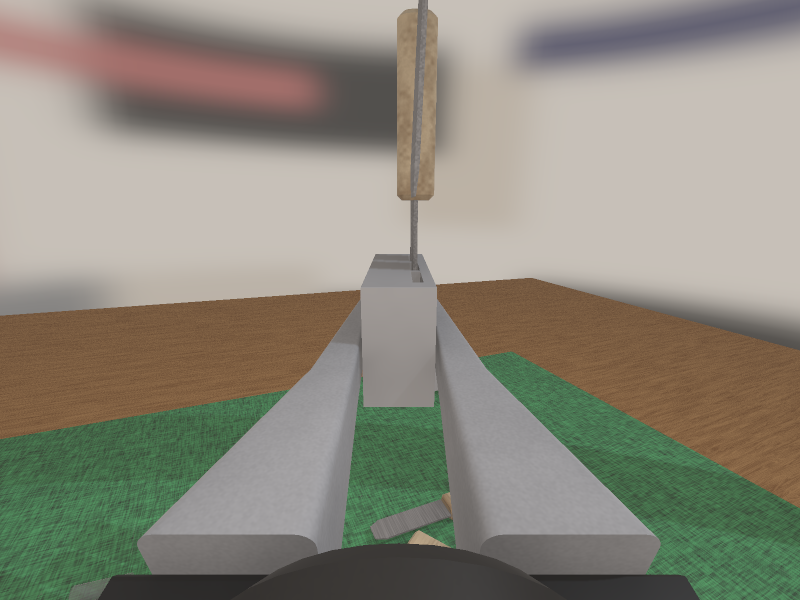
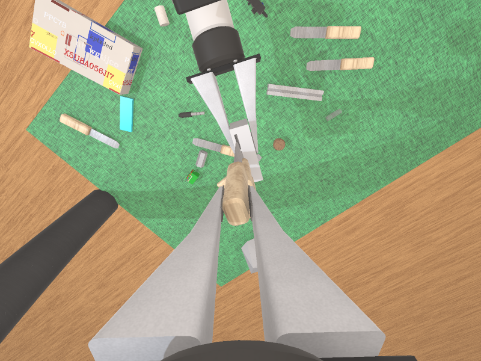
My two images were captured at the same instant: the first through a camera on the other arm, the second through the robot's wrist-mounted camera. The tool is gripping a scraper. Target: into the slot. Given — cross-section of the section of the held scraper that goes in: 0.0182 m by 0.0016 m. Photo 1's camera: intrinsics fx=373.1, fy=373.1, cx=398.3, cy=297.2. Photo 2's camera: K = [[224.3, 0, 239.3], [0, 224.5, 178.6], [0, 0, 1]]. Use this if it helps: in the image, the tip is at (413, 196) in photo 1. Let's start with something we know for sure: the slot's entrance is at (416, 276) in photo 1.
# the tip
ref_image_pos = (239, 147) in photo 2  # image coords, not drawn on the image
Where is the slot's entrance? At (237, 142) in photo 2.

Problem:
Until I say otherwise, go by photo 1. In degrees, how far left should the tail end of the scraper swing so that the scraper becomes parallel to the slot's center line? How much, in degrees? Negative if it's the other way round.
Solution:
2
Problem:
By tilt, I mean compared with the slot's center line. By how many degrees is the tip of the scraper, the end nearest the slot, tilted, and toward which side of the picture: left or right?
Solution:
2° to the left
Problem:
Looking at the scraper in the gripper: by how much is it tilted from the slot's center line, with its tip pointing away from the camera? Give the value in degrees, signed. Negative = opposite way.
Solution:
-1
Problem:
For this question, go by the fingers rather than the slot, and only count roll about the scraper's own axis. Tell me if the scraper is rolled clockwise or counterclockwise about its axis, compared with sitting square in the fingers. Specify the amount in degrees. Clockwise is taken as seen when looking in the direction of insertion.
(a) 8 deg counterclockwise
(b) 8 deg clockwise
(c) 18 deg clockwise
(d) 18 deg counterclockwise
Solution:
d
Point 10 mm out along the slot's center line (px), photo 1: (417, 248)
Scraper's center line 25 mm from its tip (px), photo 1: (417, 116)
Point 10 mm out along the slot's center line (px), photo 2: (237, 144)
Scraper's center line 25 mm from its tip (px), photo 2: (238, 155)
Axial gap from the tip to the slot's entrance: 0.0278 m
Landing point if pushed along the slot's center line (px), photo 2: (238, 141)
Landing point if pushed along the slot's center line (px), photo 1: (412, 277)
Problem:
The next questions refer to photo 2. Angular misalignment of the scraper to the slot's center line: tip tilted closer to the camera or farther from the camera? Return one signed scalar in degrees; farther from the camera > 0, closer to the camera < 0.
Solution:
-2
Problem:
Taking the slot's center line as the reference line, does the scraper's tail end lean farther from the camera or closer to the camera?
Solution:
Farther
